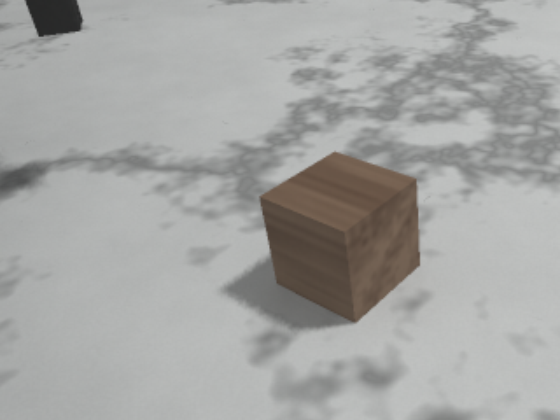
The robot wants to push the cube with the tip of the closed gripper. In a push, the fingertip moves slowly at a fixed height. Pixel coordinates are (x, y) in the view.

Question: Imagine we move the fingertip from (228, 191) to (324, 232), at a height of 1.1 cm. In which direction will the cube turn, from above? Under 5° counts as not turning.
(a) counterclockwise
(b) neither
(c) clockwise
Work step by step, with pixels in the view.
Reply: In the view, it goes mostly right.
The center of mass is at (344, 233). Projected to the push's height, it's at (345, 241).
The push's line passes through the center of mass.
Pushing right, through the center of mass, slides it with almost no turn.
Answer: b
